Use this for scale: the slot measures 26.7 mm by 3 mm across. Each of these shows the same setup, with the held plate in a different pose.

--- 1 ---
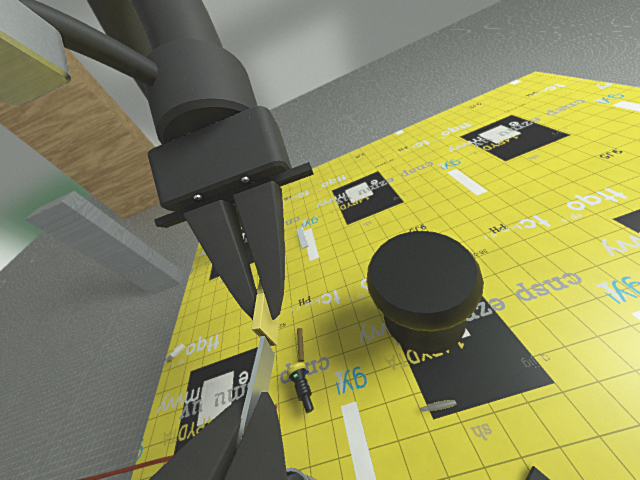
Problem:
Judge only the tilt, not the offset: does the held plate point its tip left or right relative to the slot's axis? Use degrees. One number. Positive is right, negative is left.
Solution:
6.1
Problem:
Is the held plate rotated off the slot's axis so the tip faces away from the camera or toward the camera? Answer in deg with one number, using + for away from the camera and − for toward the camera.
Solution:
4.3
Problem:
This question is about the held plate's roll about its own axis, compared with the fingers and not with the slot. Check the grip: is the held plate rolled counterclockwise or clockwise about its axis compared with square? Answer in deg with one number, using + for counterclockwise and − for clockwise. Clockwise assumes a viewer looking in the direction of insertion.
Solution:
4.5
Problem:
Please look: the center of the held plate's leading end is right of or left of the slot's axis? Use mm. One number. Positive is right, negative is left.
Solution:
2.5
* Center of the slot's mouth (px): [265, 337]
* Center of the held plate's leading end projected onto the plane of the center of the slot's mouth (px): [268, 340]

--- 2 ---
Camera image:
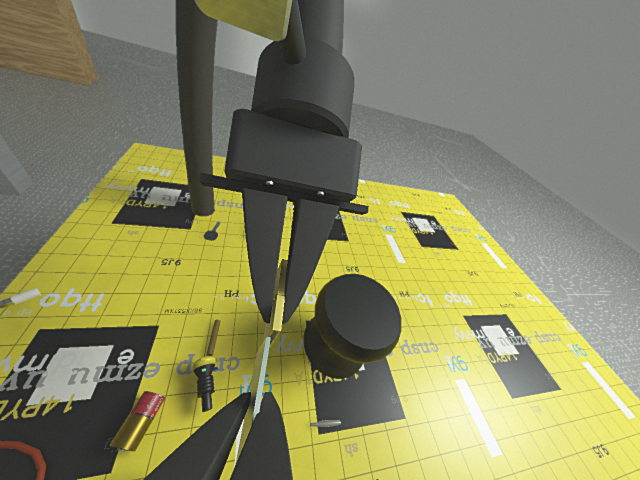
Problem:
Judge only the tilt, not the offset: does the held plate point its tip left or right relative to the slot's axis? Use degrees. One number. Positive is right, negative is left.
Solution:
0.8
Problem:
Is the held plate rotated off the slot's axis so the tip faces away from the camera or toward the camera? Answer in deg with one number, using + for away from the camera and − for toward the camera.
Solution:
2.2
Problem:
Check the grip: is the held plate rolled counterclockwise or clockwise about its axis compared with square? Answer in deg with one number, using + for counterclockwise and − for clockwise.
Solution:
-24.3
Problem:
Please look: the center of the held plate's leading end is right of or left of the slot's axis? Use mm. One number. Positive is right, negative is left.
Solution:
-4.3
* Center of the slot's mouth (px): [271, 339]
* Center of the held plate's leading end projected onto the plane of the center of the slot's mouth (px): [264, 338]

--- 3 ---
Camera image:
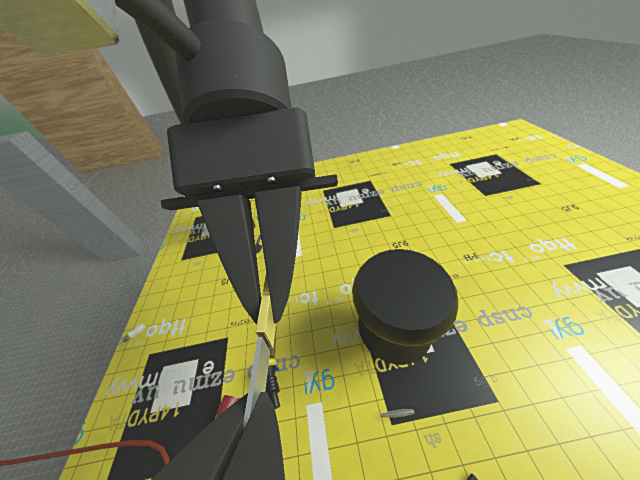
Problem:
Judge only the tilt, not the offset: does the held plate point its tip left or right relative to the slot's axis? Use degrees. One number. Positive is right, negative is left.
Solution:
0.0
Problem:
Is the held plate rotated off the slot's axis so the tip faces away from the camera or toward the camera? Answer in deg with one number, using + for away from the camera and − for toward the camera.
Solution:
0.0
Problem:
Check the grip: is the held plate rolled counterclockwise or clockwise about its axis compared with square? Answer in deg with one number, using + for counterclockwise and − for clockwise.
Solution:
0.0
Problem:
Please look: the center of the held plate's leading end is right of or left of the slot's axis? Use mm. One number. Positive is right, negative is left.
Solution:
0.0
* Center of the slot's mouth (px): [264, 340]
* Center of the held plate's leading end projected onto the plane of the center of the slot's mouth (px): [264, 340]

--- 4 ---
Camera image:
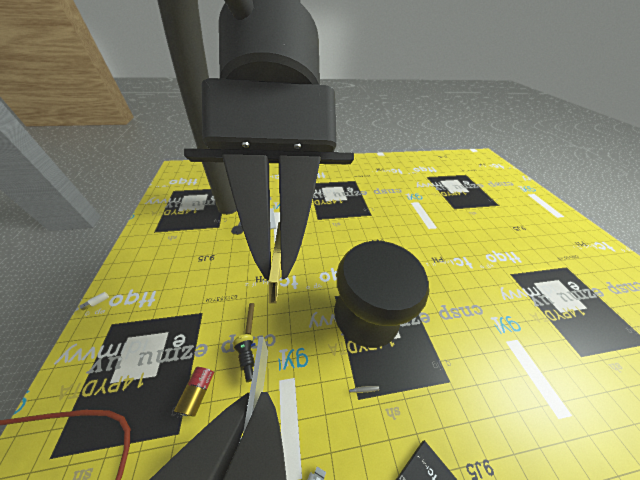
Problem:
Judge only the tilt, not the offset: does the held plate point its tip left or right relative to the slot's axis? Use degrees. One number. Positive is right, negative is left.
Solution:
0.0
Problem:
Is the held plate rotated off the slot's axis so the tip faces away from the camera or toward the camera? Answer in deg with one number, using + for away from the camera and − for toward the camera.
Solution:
0.0
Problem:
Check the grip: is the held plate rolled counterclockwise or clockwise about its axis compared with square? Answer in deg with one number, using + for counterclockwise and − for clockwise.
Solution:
-4.5
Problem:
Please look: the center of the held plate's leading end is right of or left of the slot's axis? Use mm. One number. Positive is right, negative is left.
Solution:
-0.8
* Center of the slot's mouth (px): [272, 293]
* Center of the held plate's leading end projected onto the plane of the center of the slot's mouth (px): [270, 300]
